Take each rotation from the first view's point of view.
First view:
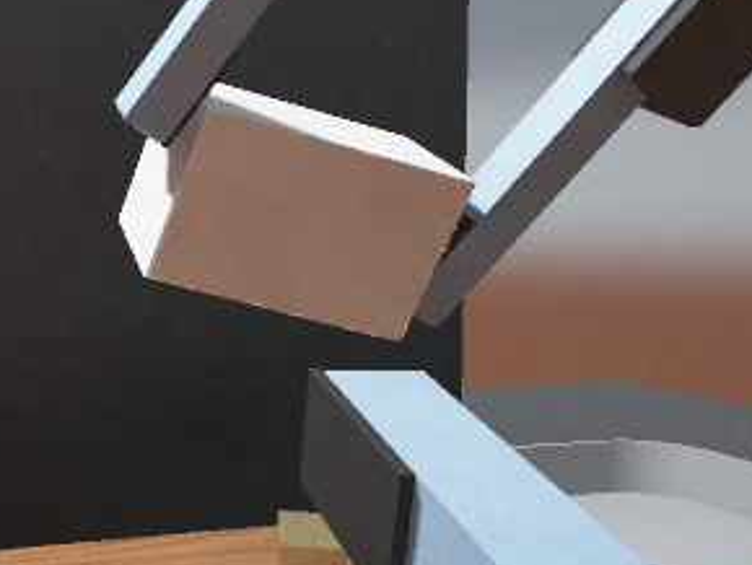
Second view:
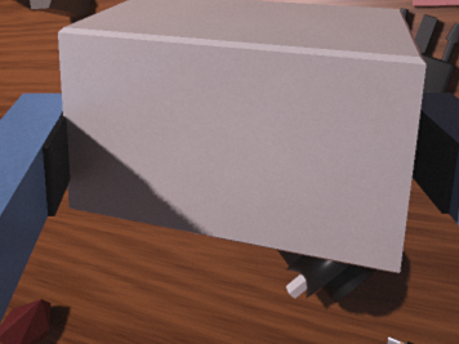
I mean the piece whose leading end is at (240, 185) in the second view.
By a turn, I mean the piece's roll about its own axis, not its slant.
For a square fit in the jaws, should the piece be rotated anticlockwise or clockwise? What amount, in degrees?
clockwise, 17.7 degrees
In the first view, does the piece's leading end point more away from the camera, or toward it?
toward
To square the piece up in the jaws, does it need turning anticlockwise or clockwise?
clockwise
